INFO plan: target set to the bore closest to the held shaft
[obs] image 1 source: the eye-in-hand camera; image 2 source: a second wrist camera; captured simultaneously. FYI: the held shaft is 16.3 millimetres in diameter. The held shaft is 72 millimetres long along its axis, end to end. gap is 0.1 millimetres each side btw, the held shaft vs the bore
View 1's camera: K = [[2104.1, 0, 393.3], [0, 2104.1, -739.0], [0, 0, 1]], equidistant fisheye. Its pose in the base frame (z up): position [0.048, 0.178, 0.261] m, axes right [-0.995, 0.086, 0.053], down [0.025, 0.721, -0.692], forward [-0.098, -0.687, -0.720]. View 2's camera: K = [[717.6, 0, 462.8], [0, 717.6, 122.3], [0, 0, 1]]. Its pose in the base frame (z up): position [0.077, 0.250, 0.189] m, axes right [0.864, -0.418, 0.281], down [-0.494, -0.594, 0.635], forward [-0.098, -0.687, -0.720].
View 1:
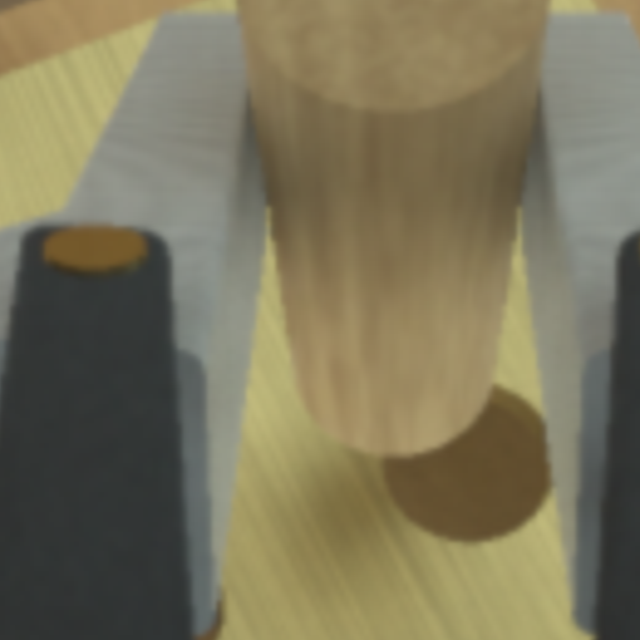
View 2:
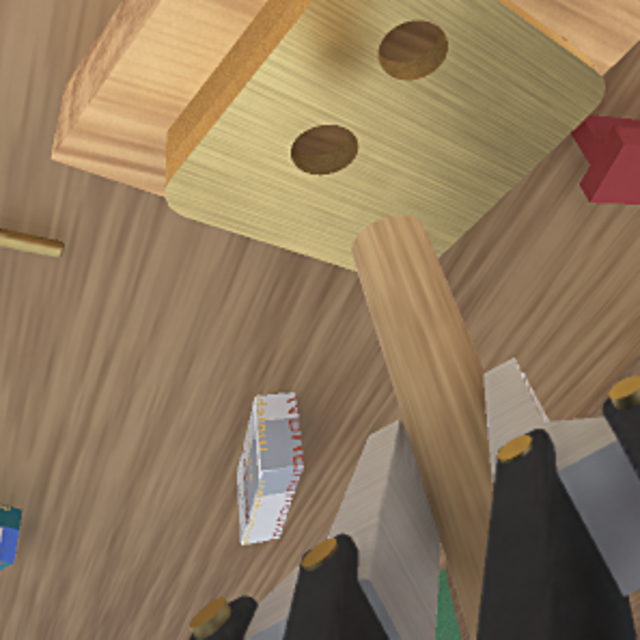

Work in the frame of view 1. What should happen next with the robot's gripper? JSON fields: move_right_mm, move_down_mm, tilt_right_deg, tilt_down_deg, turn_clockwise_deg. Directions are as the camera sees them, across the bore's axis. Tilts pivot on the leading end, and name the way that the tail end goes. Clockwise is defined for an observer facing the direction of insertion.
{"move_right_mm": 9.0, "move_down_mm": 1.7, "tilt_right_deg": 3, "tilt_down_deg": 2, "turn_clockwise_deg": 0}
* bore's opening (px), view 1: (469, 461)
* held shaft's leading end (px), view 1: (393, 361)
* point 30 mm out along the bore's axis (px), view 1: (501, 392)
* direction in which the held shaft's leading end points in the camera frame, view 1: [0.00, 0.72, 0.69]
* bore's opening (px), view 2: (325, 150)
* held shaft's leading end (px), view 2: (389, 242)
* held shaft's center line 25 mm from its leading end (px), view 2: (425, 341)
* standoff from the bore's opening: 0.0339 m
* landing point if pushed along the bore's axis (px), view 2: (360, 138)
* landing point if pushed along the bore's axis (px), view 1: (374, 443)
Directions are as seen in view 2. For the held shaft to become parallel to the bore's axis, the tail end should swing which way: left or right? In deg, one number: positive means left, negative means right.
+4
